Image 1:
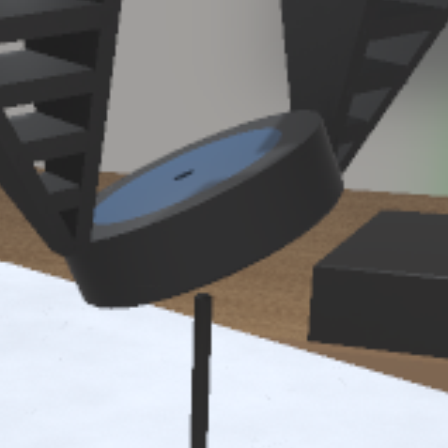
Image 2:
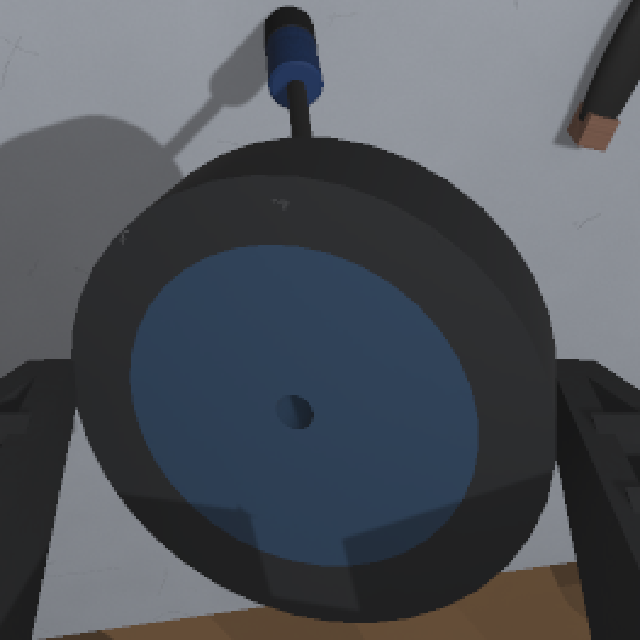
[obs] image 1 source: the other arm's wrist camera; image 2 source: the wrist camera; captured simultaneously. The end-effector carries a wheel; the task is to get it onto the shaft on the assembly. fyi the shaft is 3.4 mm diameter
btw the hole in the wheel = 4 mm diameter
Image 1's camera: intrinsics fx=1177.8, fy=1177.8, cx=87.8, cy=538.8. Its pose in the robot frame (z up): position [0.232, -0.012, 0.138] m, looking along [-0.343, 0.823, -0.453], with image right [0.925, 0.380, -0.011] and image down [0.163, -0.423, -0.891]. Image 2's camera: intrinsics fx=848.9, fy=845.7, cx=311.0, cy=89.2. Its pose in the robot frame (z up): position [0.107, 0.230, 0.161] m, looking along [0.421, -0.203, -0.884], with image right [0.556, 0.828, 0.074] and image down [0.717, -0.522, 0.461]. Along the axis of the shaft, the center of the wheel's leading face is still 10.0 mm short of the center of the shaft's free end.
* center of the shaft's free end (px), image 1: x=203, y=294
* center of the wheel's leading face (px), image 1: x=210, y=242
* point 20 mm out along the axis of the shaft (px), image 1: x=207, y=184
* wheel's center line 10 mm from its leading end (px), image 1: x=190, y=191
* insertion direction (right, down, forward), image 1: [0.01, 0.89, 0.45]
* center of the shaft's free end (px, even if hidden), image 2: x=319, y=278
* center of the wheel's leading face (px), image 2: x=327, y=344
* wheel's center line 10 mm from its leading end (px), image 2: x=303, y=394
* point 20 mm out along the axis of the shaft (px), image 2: x=335, y=404
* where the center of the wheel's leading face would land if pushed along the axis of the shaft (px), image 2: x=320, y=287
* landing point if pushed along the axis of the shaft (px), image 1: x=208, y=296

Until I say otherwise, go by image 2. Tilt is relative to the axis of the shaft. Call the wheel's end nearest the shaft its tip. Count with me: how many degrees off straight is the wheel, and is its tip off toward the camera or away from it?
15.2 degrees, away from the camera.

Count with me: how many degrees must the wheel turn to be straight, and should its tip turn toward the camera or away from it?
15.2 degrees, toward the camera.

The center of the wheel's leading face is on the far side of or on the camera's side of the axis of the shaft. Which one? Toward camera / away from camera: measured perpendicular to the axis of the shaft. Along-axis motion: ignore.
far side

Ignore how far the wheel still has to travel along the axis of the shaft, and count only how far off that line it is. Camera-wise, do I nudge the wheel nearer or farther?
nearer

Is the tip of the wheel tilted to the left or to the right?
The tip is tilted to the right.

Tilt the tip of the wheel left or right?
Left
